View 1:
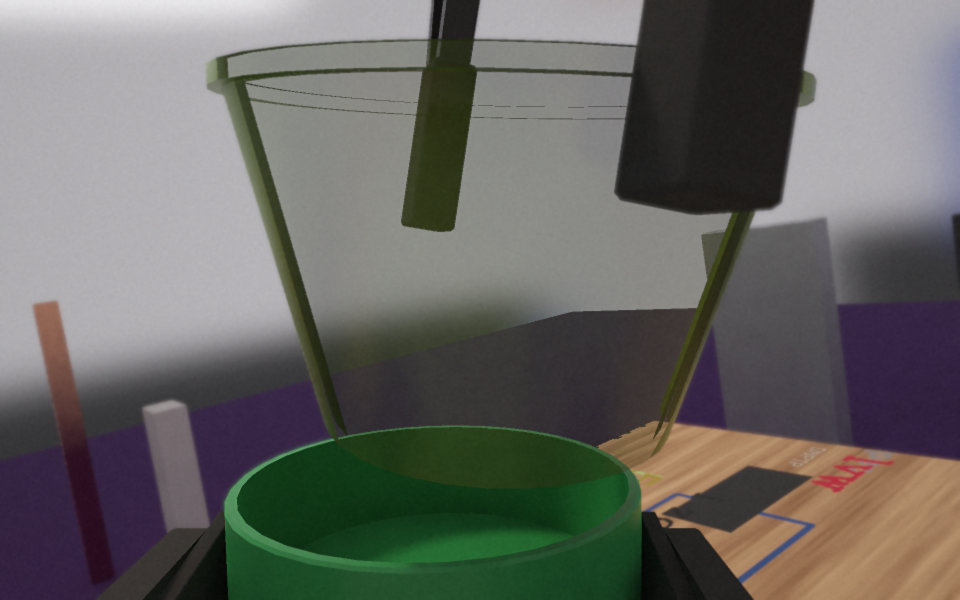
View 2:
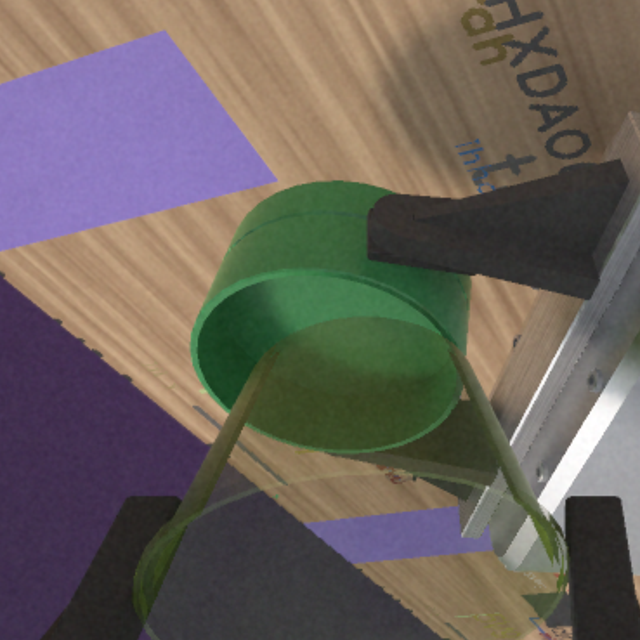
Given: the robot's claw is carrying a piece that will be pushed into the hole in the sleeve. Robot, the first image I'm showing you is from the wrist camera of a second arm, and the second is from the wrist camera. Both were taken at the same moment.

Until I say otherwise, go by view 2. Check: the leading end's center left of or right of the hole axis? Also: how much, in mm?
Right, 8.4 mm
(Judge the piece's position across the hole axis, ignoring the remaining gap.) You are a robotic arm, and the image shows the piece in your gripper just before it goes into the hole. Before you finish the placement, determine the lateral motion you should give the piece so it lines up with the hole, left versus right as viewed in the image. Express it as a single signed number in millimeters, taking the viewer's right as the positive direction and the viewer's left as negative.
-8.4 mm
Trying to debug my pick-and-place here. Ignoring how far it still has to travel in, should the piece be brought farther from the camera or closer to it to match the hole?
Farther
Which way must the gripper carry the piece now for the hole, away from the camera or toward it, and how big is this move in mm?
Away from the camera, 8.4 mm.
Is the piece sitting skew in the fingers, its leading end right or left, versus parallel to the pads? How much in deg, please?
Left, 7°
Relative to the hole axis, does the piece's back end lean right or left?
Right
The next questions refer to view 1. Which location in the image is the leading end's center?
x=496, y=408
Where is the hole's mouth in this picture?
x=436, y=476
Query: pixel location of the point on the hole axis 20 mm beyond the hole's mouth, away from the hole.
x=433, y=341
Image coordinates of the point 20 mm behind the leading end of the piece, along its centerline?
x=500, y=260
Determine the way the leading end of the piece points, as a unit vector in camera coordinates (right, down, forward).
[-0.02, 0.98, 0.21]
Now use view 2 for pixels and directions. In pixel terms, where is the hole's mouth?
x=328, y=371
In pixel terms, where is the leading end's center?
x=364, y=397
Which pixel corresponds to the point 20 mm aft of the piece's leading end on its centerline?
x=363, y=483
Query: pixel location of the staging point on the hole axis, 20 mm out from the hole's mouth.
x=309, y=448
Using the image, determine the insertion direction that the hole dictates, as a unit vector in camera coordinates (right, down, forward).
[0.01, -0.63, 0.78]
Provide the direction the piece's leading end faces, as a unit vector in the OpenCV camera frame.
[-0.13, -0.63, 0.77]
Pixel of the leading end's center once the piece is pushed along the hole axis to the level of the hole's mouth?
x=373, y=353
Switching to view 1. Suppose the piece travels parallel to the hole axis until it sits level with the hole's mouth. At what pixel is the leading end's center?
x=497, y=494
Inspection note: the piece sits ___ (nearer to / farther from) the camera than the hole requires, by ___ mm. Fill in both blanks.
Nearer to, 8.2 mm
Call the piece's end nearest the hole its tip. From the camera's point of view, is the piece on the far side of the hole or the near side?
The near side
